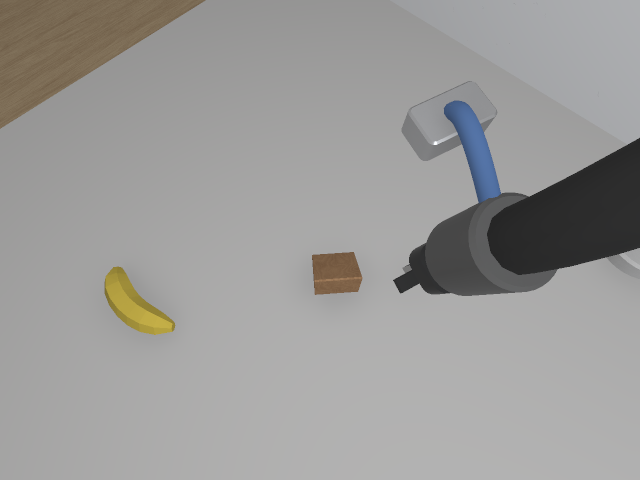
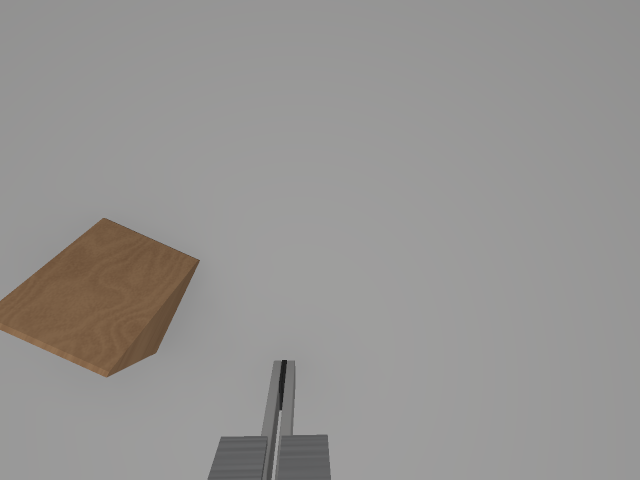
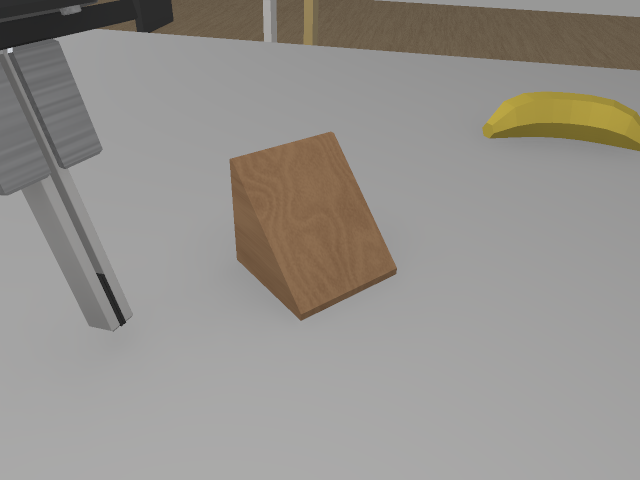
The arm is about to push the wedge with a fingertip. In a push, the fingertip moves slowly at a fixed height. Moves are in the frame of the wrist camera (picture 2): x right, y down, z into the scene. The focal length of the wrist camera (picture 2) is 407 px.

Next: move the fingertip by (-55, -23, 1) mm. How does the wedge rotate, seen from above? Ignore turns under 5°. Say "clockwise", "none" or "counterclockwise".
none

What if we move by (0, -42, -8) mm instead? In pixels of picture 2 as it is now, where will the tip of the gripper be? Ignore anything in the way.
(283, 274)
